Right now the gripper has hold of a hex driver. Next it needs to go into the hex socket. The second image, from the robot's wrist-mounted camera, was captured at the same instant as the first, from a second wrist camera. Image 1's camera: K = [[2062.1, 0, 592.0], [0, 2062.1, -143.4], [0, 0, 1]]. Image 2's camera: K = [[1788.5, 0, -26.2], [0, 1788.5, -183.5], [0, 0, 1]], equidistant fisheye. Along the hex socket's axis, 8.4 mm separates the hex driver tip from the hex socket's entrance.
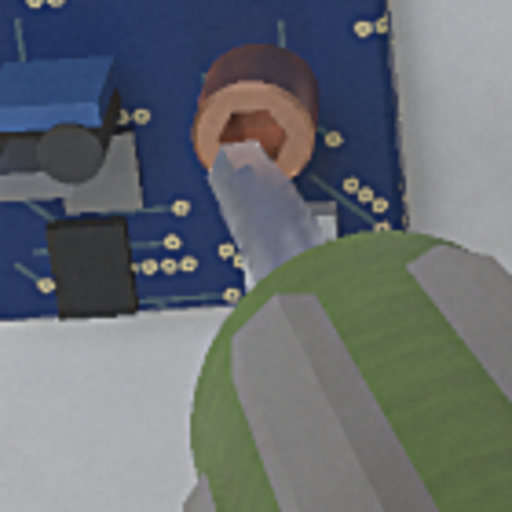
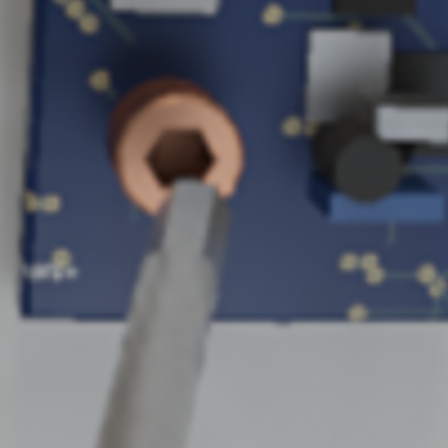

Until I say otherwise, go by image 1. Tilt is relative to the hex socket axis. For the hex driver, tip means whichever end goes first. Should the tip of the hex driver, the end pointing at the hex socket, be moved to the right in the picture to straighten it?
Yes
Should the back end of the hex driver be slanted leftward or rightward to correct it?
It should be slanted leftward.
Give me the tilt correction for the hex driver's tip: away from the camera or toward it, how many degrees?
Toward the camera, 20°
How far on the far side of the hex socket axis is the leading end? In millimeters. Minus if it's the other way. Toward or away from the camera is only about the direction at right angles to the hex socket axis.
-1.7
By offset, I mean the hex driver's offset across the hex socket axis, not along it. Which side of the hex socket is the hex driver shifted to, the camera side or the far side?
The camera side, 1.7 mm.
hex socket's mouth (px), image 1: x=252, y=138
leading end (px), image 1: x=241, y=171
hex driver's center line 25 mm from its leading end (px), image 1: x=284, y=248
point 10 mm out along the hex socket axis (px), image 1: x=239, y=200
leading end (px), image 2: x=195, y=208
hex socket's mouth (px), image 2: x=181, y=159
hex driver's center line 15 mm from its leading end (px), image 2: x=169, y=321
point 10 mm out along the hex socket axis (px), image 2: x=202, y=190
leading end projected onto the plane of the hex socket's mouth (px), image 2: x=177, y=180
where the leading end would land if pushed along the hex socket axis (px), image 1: x=252, y=120
